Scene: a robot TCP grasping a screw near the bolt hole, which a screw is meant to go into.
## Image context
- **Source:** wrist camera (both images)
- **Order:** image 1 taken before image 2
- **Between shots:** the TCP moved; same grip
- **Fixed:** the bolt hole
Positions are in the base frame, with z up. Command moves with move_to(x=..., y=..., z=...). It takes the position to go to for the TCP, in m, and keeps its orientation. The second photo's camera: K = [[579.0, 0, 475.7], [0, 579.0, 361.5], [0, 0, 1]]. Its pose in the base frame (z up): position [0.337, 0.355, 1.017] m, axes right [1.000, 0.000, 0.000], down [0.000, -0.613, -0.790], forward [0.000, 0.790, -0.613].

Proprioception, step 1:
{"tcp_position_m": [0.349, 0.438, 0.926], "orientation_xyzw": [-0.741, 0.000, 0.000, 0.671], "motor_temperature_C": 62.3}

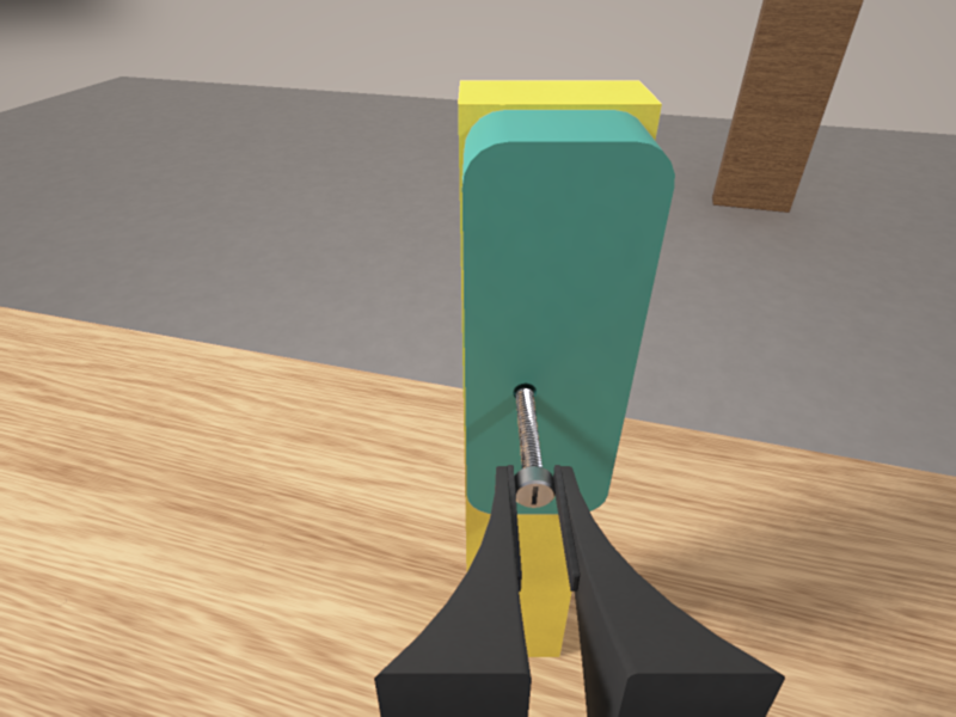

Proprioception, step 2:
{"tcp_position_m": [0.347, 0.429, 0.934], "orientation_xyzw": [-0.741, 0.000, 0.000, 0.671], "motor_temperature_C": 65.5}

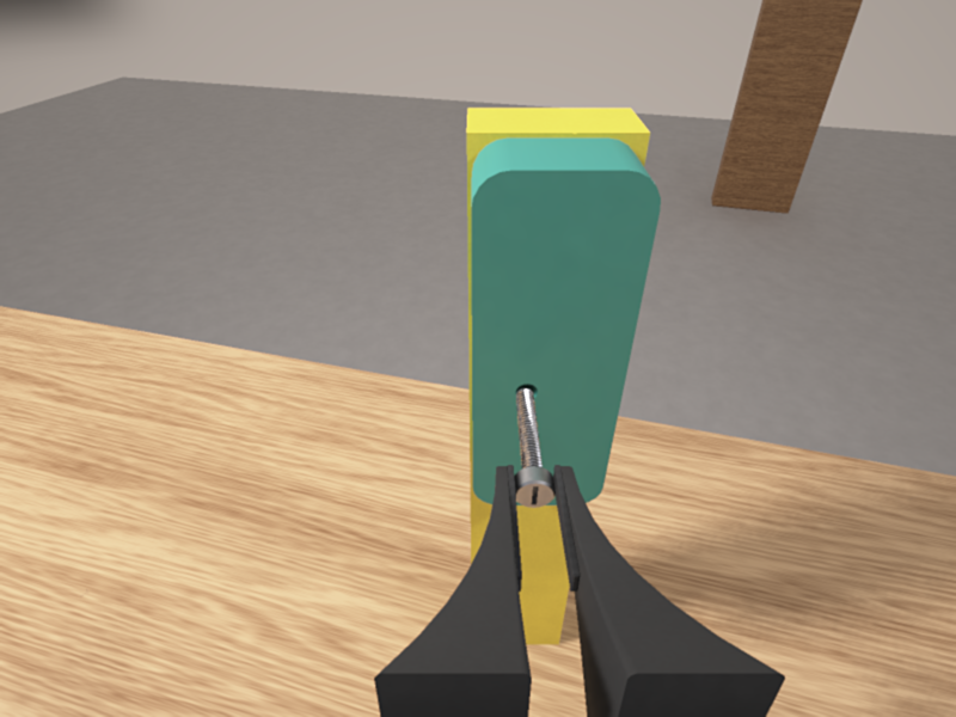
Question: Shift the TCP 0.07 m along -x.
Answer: move_to(x=0.277, y=0.429, z=0.934)
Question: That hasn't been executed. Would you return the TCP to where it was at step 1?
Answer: move_to(x=0.349, y=0.438, z=0.926)
